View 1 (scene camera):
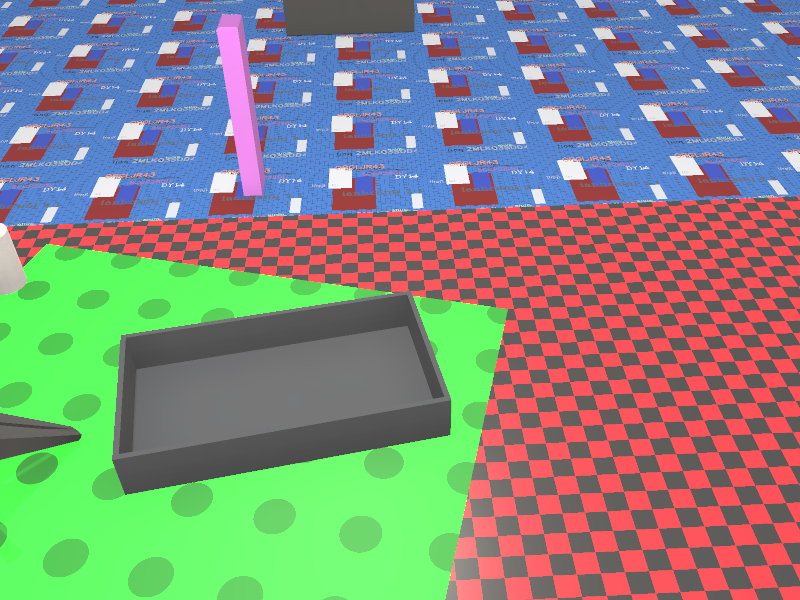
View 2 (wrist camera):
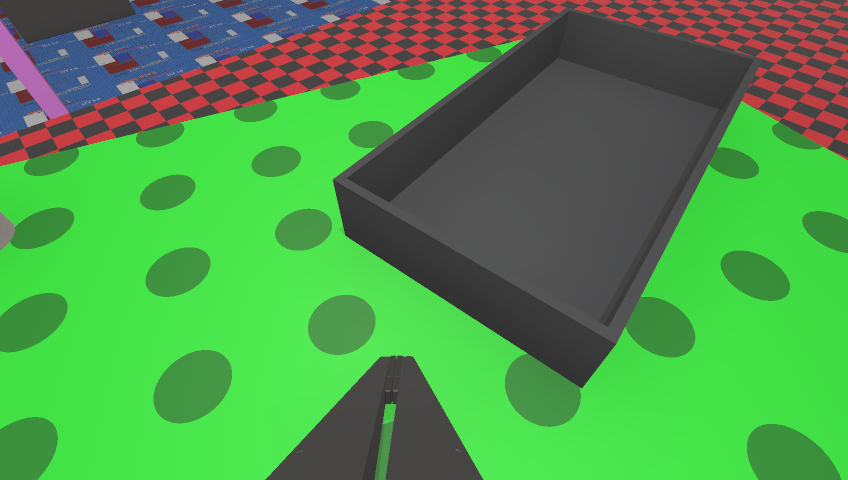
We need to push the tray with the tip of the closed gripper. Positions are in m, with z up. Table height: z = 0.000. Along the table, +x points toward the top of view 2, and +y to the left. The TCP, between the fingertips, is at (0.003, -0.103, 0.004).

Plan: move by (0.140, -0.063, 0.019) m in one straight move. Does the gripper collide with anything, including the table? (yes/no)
yes

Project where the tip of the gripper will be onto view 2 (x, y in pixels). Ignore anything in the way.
(520, 103)

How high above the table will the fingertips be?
0.023 m
